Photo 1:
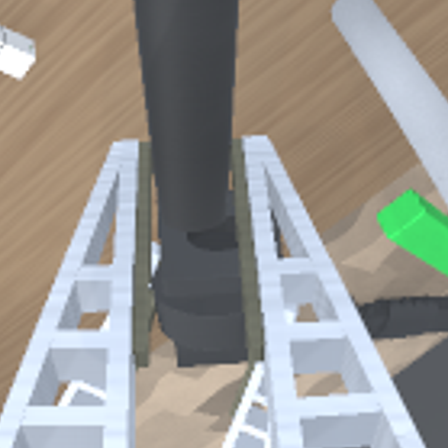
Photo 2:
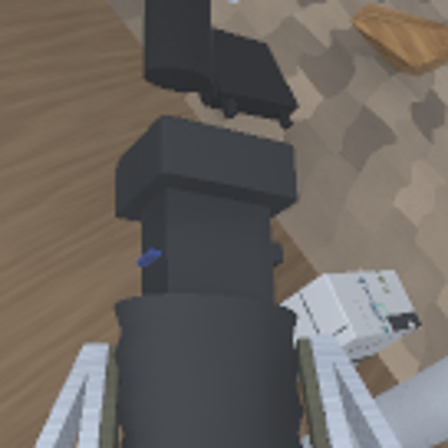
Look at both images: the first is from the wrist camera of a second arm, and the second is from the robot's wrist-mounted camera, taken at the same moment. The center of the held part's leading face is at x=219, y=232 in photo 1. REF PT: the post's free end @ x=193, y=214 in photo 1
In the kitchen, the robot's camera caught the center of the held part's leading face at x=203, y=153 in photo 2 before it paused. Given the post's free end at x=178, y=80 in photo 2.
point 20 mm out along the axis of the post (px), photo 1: x=194, y=256
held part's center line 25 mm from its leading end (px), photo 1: x=217, y=278
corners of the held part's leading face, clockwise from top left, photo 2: x=161, y=112, x=297, y=144, x=238, y=187, x=113, y=163
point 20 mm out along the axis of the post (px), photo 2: x=180, y=194
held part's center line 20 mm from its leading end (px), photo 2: x=207, y=274
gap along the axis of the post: 12 mm
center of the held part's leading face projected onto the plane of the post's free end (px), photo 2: x=202, y=90
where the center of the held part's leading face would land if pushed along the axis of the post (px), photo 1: x=220, y=206
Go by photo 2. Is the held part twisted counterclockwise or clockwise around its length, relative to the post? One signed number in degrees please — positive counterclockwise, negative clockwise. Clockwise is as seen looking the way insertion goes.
-2
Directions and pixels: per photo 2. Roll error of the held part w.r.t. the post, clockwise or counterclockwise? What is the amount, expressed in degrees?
2 degrees clockwise
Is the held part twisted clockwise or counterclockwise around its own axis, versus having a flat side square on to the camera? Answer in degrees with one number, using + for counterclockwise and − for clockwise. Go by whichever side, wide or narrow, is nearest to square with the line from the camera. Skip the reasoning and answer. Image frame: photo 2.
-29
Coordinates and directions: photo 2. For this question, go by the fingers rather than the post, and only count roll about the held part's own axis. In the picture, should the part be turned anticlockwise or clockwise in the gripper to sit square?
anticlockwise
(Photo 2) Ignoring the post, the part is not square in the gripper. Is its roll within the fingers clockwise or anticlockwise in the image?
Clockwise
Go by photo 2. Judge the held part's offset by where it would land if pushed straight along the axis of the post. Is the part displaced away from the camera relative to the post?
Yes
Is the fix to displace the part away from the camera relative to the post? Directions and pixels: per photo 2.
No
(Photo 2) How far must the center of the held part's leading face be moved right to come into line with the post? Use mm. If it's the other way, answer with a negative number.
-4
